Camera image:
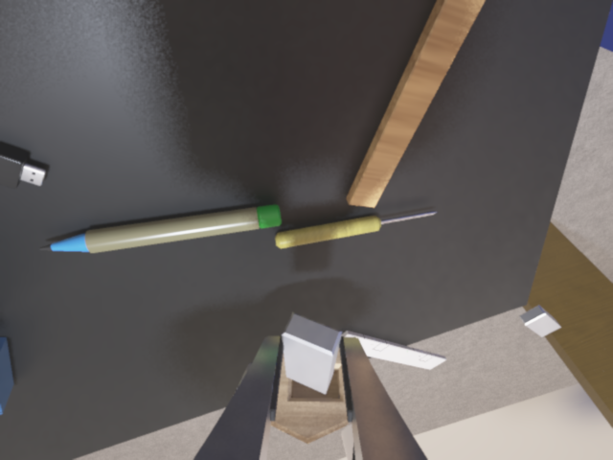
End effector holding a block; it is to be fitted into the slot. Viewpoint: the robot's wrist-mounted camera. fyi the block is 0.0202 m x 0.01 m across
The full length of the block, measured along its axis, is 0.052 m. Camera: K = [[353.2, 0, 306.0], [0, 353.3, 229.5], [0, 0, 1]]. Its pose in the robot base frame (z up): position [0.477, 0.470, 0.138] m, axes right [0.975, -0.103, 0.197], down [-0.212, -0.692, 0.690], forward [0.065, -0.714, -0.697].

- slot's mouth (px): x=315, y=382
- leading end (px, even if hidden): x=309, y=376
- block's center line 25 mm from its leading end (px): x=310, y=357
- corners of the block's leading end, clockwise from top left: x=295, y=360, x=330, y=375, x=324, y=392, x=289, y=376
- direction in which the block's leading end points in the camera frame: [-0.01, 0.63, 0.78]
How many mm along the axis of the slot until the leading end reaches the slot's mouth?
Can't tell exactly when looking along the axis: probably 14 to 35 mm. A side view would help.
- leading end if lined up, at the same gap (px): x=316, y=375
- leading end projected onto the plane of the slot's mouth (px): x=309, y=382
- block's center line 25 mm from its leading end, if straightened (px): x=309, y=364
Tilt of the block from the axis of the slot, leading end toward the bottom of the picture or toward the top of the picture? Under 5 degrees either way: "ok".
down
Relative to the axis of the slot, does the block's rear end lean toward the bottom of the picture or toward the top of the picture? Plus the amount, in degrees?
7 degrees up
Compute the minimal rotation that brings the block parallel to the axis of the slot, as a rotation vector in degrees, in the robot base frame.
[6, -1, 2]
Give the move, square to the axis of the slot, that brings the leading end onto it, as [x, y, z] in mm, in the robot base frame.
[3.0, -0.3, 0.5]
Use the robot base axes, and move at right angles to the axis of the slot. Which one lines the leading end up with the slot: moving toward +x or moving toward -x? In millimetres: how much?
3.0 mm +x
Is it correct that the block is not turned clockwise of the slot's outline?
No
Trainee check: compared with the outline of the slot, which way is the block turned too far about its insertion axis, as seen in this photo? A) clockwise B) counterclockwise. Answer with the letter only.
A
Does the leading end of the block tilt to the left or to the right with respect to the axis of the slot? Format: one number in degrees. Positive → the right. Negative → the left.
-1
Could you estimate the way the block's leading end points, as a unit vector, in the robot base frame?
[-0.09, -0.99, -0.11]
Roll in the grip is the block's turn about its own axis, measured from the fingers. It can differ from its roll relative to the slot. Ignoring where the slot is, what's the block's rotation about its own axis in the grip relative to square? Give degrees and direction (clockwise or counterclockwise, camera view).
22° clockwise
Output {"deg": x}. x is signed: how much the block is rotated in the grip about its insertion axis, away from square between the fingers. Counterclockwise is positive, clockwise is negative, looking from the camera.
{"deg": -22}
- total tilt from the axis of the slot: 7 degrees
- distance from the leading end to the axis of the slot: 3.0 mm
